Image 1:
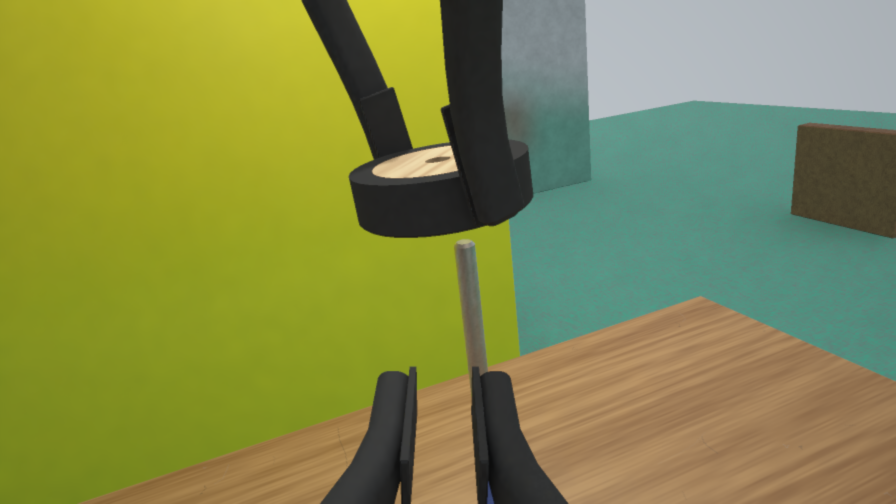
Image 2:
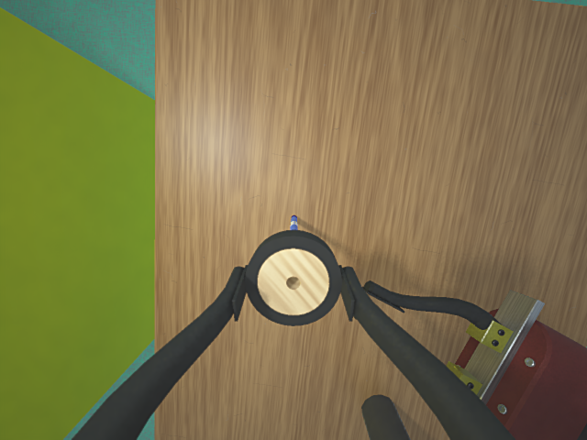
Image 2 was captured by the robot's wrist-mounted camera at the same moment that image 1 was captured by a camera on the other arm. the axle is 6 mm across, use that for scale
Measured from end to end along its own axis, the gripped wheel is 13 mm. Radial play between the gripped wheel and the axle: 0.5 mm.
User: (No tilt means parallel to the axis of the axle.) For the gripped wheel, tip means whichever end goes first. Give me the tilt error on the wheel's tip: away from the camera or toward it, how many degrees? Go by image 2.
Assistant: Toward the camera, 2°
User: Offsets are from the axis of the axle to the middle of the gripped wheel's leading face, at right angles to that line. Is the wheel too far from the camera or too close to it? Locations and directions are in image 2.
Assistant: Too far from the camera, by 5 mm.
